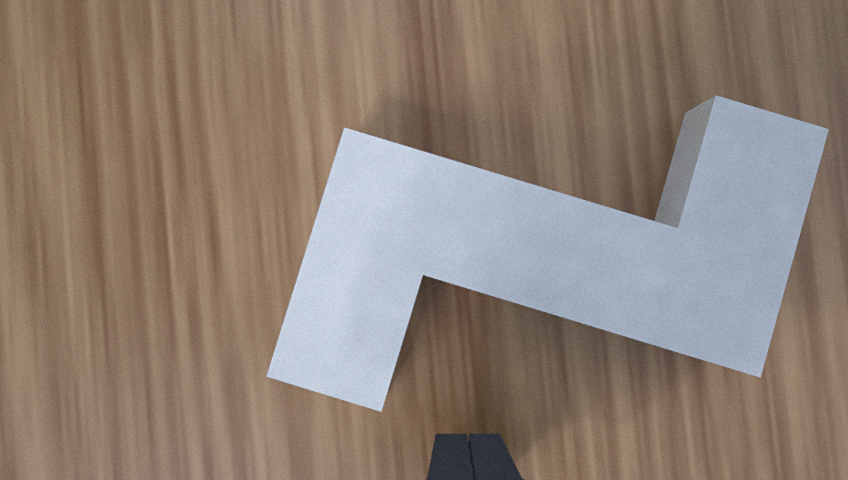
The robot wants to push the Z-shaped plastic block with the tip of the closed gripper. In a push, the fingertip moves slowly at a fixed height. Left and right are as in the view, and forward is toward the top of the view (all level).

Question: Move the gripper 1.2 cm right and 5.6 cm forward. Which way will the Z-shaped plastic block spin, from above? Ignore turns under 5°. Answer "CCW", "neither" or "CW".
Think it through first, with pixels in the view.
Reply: The push goes from [467, 470] to [521, 217].
In the view, it goes mostly up.
The center of mass is at [543, 252].
The push's line passes left of the center of mass.
Pushing up, left of the center of mass, turns it clockwise.
Answer: CW
